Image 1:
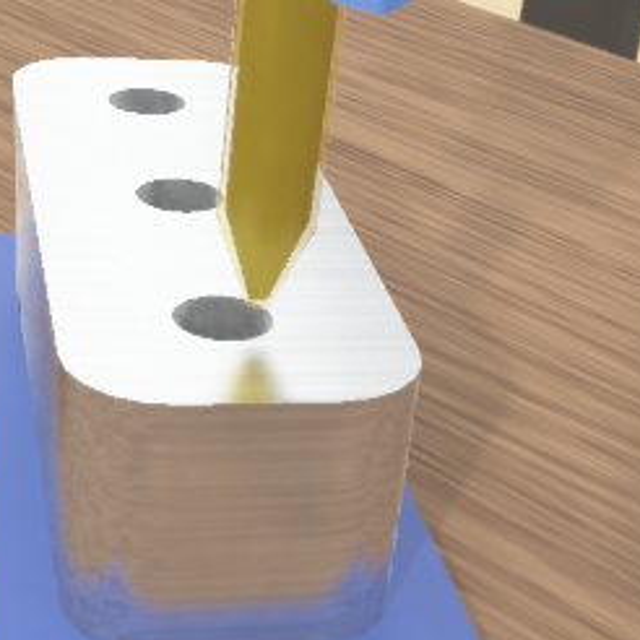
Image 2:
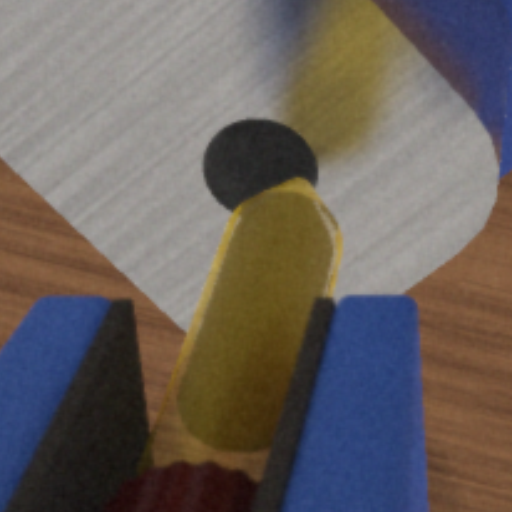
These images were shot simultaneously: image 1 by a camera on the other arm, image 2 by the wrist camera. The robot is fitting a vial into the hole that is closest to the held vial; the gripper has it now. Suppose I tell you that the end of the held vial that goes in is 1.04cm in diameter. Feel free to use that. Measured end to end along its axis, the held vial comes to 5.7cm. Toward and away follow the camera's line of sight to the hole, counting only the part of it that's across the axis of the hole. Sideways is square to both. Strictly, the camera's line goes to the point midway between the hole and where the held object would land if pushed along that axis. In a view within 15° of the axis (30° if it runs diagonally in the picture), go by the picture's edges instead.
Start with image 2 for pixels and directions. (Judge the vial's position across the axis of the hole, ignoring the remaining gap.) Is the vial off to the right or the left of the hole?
It's off to the right.
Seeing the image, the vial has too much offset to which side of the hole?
The right
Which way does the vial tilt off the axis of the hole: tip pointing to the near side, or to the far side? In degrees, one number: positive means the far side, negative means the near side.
0.9
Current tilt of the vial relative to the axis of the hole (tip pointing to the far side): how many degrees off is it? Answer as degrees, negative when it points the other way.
0.9
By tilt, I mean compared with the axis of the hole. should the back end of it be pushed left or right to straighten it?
left
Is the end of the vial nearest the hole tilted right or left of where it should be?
left
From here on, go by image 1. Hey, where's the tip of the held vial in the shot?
(257, 303)
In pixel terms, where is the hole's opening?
(222, 317)
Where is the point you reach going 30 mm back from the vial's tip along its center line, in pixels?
(290, 15)
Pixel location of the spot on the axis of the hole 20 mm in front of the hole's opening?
(234, 136)
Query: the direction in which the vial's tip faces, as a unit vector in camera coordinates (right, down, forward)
[-0.12, 0.79, 0.60]
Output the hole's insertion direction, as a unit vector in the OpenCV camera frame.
[-0.09, 0.80, 0.59]
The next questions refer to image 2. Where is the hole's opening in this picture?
(260, 170)
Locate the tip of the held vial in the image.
(298, 190)
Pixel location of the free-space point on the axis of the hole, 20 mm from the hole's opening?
(212, 287)
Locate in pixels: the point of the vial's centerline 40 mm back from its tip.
(215, 479)
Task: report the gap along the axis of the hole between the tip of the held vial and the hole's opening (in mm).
3 mm
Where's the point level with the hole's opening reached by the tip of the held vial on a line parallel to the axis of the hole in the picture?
(304, 173)
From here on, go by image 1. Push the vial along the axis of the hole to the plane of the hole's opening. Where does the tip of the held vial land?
(255, 329)
